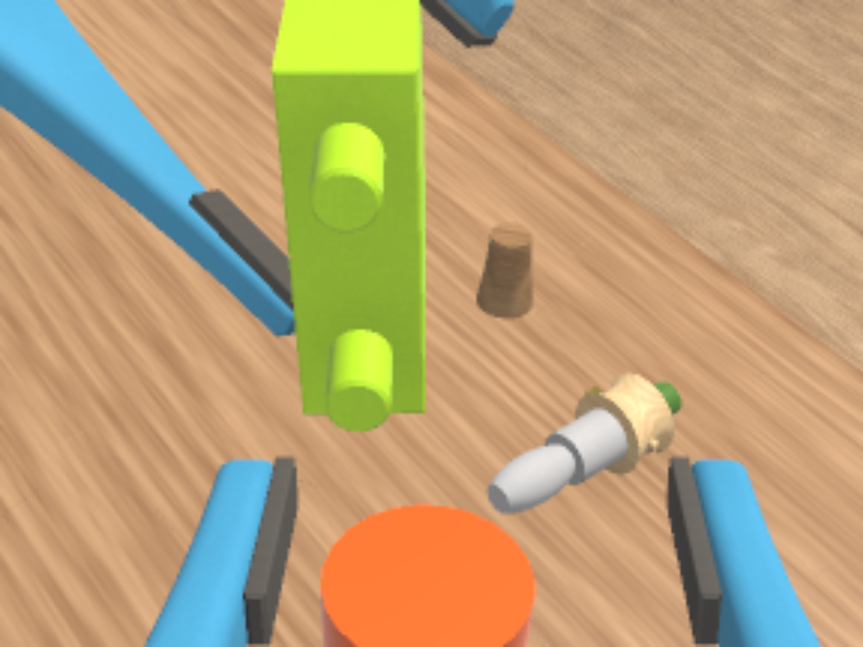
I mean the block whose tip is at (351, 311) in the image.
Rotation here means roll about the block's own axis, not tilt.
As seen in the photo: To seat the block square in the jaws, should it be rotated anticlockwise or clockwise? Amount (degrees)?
32° clockwise
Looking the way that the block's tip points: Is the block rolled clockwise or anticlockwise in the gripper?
Clockwise
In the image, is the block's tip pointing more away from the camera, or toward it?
Toward
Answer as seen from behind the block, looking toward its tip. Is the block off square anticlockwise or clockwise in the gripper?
Clockwise
